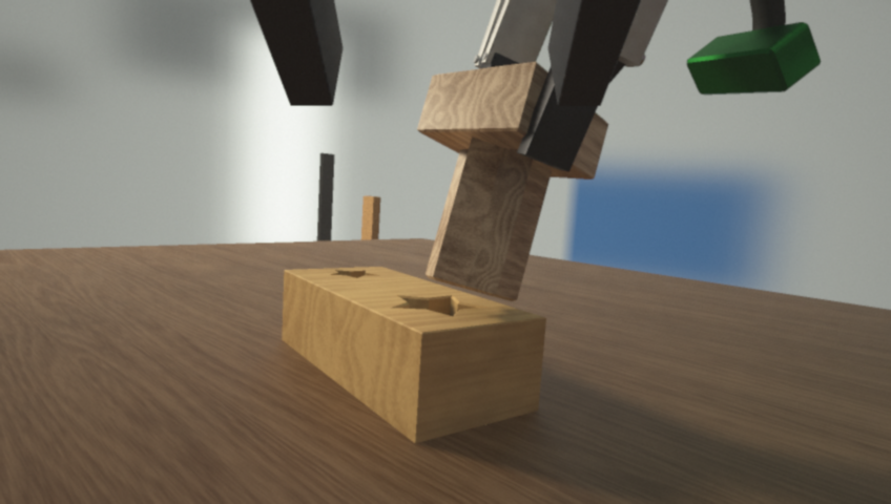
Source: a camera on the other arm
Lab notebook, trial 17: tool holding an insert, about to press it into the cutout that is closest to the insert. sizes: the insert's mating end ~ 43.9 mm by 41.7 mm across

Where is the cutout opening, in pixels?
(436, 303)
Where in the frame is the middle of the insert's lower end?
(468, 289)
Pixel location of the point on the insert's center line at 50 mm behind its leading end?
(497, 182)
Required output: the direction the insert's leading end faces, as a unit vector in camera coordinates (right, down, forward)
[-0.27, 0.96, -0.05]
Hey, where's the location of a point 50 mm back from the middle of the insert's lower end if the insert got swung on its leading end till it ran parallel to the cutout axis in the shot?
(476, 176)
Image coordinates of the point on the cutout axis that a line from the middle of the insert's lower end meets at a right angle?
(437, 281)
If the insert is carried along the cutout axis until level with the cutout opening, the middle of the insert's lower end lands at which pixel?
(466, 313)
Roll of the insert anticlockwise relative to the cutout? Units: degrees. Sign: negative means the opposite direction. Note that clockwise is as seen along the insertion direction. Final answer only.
8
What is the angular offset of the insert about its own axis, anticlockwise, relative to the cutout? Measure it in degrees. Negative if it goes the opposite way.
8
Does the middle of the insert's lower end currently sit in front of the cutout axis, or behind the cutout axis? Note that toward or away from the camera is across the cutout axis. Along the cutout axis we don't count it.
In front
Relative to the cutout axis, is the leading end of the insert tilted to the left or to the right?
Left
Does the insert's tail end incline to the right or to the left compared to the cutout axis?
Right
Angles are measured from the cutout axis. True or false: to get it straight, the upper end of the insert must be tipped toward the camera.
True
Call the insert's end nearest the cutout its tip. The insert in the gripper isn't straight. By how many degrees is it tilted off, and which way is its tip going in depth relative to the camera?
10°, tip toward the camera
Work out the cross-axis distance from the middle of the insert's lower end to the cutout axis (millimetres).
20.8 mm
